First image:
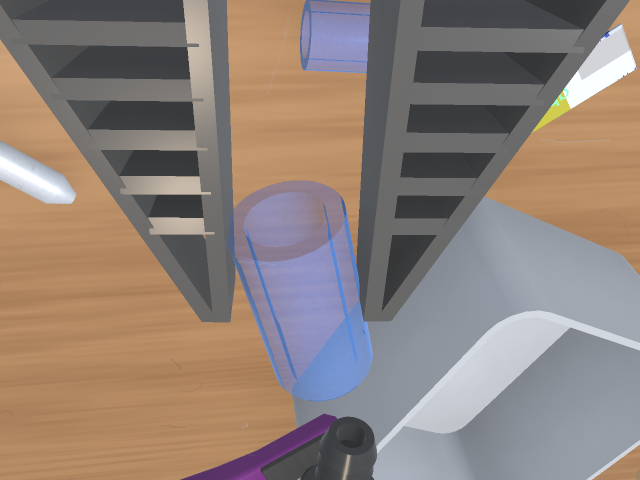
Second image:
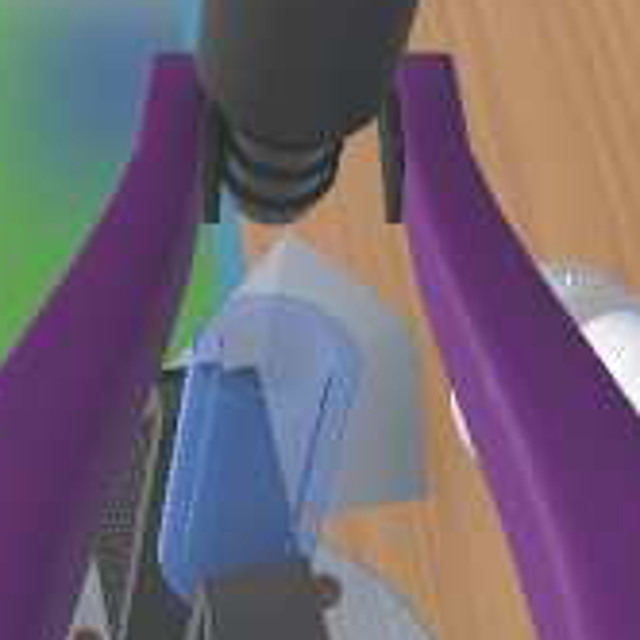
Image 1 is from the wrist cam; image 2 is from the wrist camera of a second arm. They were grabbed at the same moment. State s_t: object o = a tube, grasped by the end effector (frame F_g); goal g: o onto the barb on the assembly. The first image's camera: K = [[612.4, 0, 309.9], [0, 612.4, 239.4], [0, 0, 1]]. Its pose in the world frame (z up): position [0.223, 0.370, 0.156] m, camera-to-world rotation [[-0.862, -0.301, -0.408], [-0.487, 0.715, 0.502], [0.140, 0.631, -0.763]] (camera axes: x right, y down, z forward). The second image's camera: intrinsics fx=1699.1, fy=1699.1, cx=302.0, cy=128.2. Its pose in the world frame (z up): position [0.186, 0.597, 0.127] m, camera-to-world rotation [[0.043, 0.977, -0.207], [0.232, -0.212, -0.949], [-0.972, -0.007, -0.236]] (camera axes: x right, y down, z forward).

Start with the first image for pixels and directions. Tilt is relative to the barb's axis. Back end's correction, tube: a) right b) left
a
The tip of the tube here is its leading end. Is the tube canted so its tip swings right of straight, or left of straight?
Right
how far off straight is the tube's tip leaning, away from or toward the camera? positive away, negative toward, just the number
+9.8°
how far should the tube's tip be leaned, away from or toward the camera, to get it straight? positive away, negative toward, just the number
-9.8°
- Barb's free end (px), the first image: (351, 435)
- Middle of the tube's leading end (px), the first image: (323, 359)
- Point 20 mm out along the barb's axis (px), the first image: (367, 358)
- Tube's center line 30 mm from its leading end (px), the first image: (286, 225)
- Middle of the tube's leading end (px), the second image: (278, 349)
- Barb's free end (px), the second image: (272, 185)
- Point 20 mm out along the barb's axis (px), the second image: (249, 295)
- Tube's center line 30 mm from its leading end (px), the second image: (236, 548)
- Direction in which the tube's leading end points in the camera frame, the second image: [0.16, -0.79, -0.59]
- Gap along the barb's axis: 18.4 mm
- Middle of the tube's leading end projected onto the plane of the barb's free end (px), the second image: (301, 250)
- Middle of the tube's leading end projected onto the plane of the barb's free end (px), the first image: (312, 429)
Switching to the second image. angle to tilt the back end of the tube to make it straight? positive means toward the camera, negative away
-17.3°
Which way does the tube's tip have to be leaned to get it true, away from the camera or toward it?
Toward
